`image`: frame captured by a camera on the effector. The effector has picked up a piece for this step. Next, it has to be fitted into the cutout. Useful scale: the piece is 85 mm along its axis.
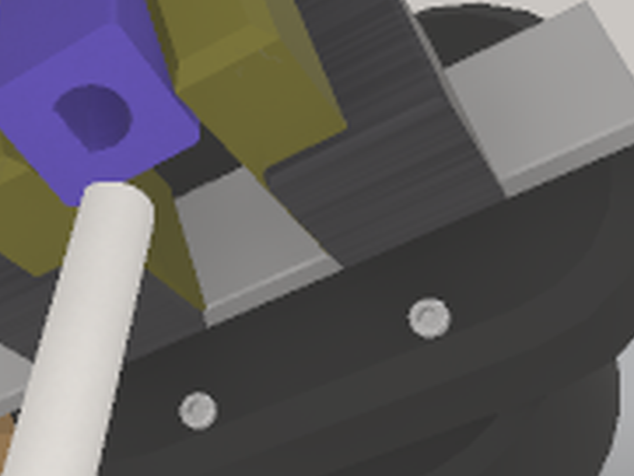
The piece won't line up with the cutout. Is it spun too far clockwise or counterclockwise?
It's spun 19° too far clockwise.

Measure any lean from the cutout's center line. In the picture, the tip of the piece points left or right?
right

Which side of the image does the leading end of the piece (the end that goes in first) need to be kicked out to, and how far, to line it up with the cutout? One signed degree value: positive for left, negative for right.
10°

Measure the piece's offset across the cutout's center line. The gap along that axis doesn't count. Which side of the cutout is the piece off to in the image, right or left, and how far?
Right, 2.6 mm

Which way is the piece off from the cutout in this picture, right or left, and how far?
Right, 2.6 mm

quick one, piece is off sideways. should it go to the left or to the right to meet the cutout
to the left

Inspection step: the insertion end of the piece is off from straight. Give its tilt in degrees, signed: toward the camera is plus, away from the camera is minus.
7°

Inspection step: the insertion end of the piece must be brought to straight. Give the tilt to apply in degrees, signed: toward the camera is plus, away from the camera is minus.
-7°

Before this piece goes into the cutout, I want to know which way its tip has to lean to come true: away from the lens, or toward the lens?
Away from the lens

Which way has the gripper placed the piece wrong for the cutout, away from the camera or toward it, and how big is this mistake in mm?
Away from the camera, 2.2 mm.

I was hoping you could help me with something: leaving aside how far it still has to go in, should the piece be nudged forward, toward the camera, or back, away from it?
forward
